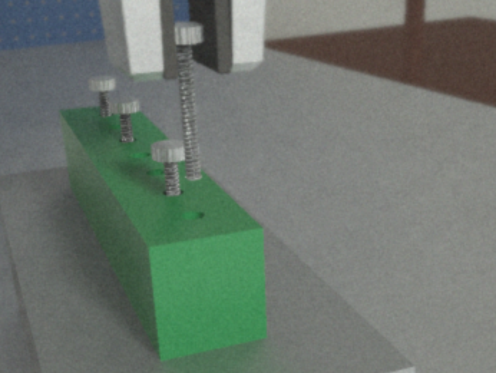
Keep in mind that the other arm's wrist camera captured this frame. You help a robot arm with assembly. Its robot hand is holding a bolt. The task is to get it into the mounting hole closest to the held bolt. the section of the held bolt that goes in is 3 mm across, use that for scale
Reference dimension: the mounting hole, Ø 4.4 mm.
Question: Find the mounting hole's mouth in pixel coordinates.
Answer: [193, 215]
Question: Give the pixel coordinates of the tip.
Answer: [193, 178]
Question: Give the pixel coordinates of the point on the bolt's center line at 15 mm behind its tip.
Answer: [187, 96]
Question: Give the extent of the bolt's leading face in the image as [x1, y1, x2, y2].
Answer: [185, 175, 201, 180]
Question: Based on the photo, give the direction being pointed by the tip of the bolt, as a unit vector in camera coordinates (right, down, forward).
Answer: [0.02, 0.89, 0.45]
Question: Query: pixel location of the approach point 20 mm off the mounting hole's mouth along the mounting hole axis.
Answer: [184, 110]
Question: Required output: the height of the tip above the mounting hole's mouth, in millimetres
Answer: 7.4 mm
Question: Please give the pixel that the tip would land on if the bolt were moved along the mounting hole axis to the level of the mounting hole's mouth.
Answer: [196, 215]
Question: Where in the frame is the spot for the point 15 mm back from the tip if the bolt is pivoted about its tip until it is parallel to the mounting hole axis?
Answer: [187, 96]
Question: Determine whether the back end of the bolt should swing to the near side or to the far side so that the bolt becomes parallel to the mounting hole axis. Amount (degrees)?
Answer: 0°
